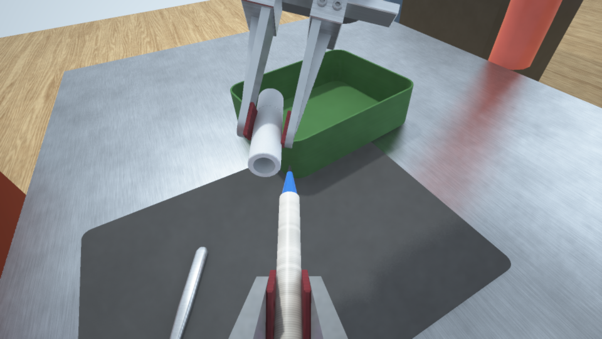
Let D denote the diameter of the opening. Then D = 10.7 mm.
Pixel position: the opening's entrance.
(264,165)
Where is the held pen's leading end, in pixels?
(289,165)
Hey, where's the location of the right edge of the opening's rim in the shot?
(275,166)
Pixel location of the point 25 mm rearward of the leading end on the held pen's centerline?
(289,206)
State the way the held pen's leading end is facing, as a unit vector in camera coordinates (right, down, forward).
[-0.02, -0.69, 0.72]
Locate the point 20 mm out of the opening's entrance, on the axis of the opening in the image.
(261,197)
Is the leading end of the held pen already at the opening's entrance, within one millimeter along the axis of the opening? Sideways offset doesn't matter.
yes
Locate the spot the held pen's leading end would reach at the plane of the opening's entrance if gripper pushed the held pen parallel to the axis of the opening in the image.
(289,165)
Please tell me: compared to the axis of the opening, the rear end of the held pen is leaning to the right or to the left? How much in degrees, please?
0°
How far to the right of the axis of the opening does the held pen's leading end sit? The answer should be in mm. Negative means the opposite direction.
+12
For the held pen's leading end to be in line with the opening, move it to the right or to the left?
left
